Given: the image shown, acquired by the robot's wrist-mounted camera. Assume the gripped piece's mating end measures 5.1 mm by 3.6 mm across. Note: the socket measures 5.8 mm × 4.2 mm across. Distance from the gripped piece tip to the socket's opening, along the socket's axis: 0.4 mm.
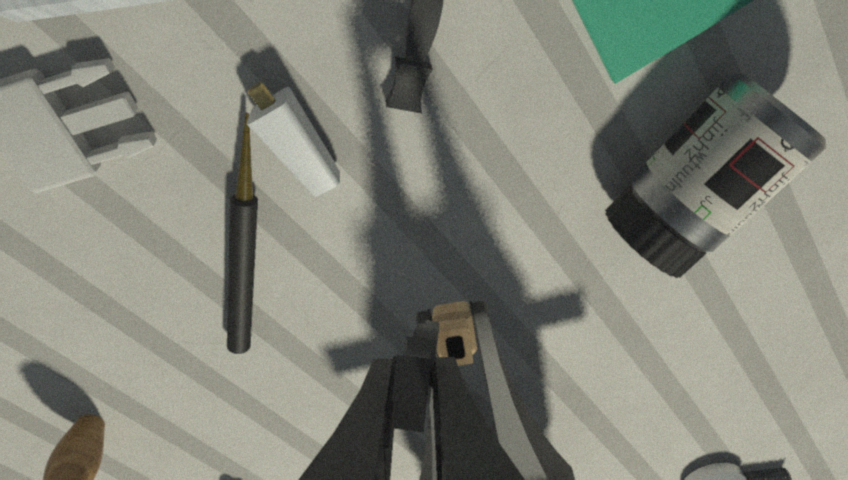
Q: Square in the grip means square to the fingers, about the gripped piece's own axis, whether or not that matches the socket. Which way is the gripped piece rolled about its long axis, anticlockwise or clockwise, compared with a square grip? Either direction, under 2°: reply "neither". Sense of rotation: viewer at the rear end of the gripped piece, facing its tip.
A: Clockwise
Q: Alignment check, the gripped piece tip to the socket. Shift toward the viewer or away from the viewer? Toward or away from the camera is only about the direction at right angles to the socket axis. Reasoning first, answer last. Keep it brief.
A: Tip at (431, 331), socket at (455, 347)
Gap along the axis ≈ 0.4 mm
Pushed straight in, it lands at (431, 330)
Its miss has a component of 16.9 px toward the viewer
Scale that way ≈ 3.98 px/mm
Offset = 16.9 / 3.98 = 4.2 mm
Answer: Away
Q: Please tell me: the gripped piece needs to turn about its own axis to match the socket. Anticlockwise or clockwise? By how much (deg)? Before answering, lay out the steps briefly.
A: Across its tip, its midline runs from (424, 330) to (438, 332)
Matched to the socket, that would run from (424, 332) to (438, 330)
So it's rolled about 15° clockwise
Answer: 15° anticlockwise
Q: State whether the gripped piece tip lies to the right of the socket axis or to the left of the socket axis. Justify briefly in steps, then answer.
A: Tip at (431, 331), socket at (455, 347)
Gap along the axis ≈ 0.4 mm
Pushed straight in, it lands at (431, 330)
Its miss has a component of 23.7 px to the left
Scale that way ≈ 4.09 px/mm
Offset = 23.7 / 4.09 = 5.8 mm
Answer: Left
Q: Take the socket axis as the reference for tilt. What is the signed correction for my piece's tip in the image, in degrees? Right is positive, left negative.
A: -3°
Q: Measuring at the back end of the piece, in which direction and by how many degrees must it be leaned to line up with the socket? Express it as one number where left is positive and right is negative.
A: -3°
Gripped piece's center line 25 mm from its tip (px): (423, 354)
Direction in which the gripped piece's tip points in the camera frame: [0.08, -0.02, 1.00]
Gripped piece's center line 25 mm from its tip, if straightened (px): (429, 364)
